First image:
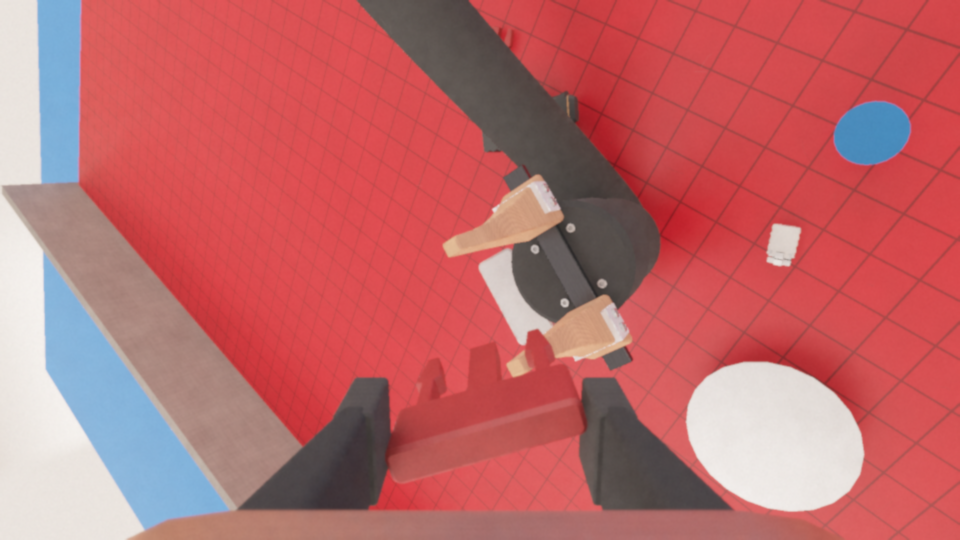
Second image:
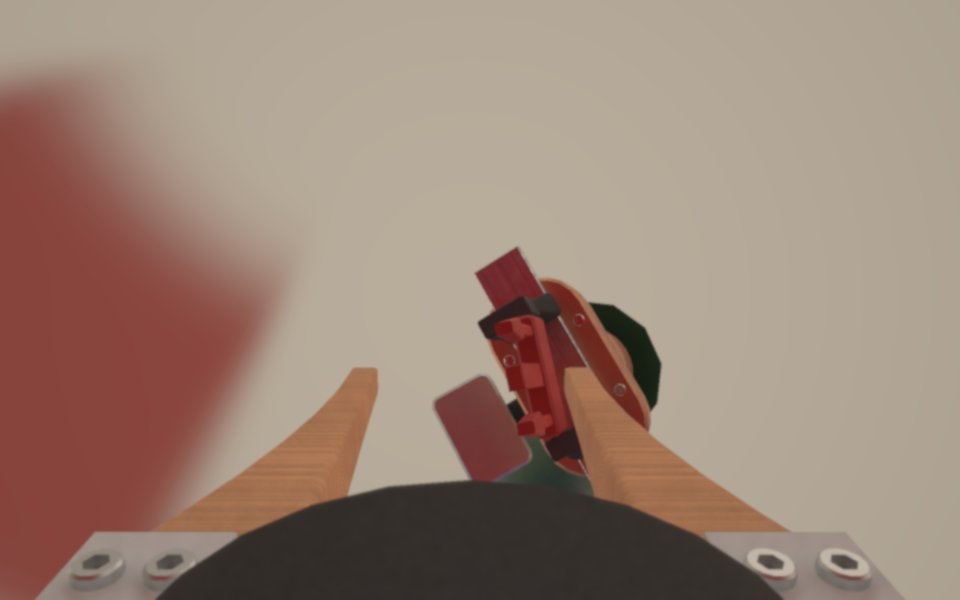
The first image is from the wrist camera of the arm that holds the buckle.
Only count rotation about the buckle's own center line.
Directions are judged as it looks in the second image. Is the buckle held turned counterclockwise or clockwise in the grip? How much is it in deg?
clockwise, 17°
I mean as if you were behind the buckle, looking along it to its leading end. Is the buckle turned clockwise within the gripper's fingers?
no
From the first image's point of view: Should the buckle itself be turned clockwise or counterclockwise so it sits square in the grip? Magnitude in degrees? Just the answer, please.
clockwise, 17°
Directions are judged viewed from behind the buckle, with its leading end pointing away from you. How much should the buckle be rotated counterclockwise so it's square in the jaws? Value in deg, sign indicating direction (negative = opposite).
-17
